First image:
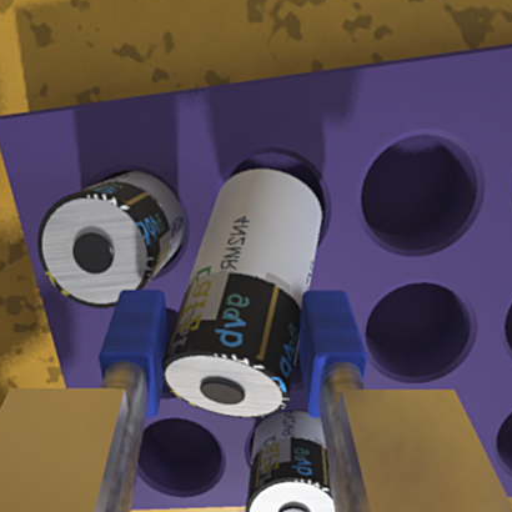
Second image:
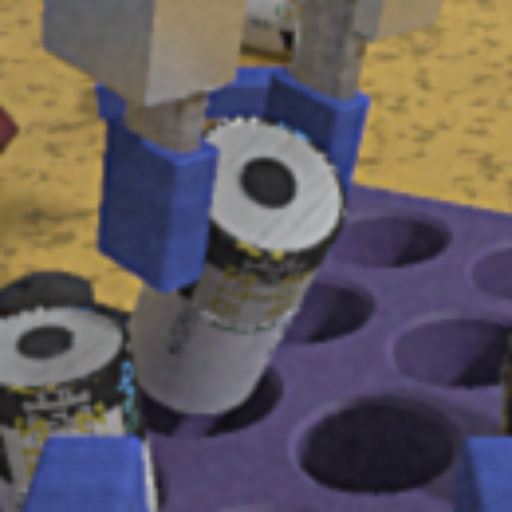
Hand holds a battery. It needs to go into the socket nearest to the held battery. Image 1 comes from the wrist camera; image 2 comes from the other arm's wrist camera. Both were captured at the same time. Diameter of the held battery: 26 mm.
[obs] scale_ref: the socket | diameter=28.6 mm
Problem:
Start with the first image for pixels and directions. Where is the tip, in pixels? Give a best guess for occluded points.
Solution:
(268, 211)
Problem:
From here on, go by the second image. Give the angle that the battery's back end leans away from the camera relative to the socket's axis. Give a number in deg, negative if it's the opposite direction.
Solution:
-30
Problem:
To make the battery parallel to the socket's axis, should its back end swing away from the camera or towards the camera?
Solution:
away
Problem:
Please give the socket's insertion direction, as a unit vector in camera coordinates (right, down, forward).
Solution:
[0.04, 0.77, 0.64]
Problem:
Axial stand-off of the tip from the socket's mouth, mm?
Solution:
8.1 mm
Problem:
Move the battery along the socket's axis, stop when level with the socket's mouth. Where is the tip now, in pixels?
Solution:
(197, 390)
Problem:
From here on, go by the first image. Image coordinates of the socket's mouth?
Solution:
(270, 211)
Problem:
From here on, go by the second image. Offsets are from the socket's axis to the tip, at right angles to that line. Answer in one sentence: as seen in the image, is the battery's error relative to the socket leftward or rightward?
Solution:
Its error is leftward.
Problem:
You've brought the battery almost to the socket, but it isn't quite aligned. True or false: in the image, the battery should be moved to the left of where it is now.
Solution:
False
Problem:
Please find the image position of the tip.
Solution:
(192, 353)
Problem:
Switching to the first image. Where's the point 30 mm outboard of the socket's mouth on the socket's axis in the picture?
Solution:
(264, 235)
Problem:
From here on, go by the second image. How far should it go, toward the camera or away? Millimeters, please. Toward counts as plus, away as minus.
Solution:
+0.8 mm
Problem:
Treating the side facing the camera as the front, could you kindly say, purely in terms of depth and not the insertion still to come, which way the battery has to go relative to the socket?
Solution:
Toward the front
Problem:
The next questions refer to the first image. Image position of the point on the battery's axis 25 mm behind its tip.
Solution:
(248, 290)
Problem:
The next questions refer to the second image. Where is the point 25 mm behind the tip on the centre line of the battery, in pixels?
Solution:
(226, 278)
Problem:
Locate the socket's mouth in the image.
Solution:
(202, 392)
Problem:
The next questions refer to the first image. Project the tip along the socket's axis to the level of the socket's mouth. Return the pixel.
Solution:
(270, 206)
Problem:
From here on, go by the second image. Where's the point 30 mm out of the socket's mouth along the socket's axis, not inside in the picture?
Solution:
(185, 247)
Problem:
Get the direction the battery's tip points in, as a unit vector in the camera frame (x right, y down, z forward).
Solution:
[-0.32, 0.37, 0.87]
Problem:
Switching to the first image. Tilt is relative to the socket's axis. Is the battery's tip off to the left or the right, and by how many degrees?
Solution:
The right, 7°
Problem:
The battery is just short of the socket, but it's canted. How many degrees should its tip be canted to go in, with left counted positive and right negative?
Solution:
+7°
